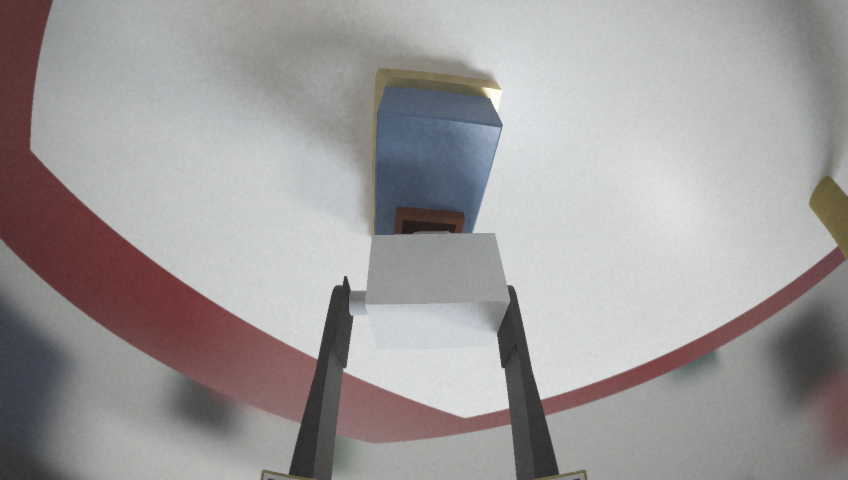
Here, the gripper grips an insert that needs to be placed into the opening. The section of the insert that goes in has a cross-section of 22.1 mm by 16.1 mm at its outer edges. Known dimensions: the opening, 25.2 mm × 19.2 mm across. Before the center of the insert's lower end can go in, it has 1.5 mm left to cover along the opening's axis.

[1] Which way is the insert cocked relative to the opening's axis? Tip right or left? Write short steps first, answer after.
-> Tip at (431, 239)
30 mm back along its center line: (434, 291)
If it were straight, that would be at (432, 290)
The difference has a component of 2.0 px right
At about 2.36 px/mm, that's 2.0 / 2.36 = 0.8 mm
Its tail end leans asin(0.8 / 30) = 2° that way, so its tip points left
So: left

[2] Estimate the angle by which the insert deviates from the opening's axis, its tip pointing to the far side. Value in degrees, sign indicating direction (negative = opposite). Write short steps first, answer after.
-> Tip at (431, 239)
30 mm back along its center line: (434, 291)
If it were straight, that would be at (432, 290)
The difference has a component of 1.0 px to the far side
At about 1.38 px/mm, that's 1.0 / 1.38 = 0.7 mm
Its tail end leans asin(0.7 / 30) = 1° that way, so its tip points to the near side
So: -1

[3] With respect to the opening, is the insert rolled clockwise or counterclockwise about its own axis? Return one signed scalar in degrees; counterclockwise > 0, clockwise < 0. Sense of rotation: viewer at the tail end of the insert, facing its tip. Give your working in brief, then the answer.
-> Across its tip, its midline runs from (415, 240) to (447, 239)
Matched to the opening, that would run from (415, 238) to (447, 240)
So it's rolled about 6° counterclockwise
So: 6

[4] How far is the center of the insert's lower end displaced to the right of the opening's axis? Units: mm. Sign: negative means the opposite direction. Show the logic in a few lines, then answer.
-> Tip at (431, 239), opening at (427, 236)
Gap along the axis ≈ 1.5 mm
Pushed straight in, it lands at (431, 237)
Its miss has a component of 4.2 px right
Scale that way ≈ 2.06 px/mm
Offset = 4.2 / 2.06 = 2.0 mm
So: 2.0

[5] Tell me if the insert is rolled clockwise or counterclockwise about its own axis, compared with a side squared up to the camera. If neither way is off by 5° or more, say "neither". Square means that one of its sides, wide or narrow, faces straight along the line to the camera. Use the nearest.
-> neither

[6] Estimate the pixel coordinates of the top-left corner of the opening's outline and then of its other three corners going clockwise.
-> (402, 220), (456, 224), (449, 252), (400, 248)

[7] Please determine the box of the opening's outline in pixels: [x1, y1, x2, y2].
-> [400, 220, 456, 252]

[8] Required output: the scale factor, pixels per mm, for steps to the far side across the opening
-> 1.5

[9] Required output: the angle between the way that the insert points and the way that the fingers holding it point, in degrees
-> 2°

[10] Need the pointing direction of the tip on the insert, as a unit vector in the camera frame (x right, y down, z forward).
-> [-0.03, -0.73, 0.69]

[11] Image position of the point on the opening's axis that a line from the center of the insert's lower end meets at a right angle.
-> (427, 239)

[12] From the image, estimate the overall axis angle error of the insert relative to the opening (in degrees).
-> 2°
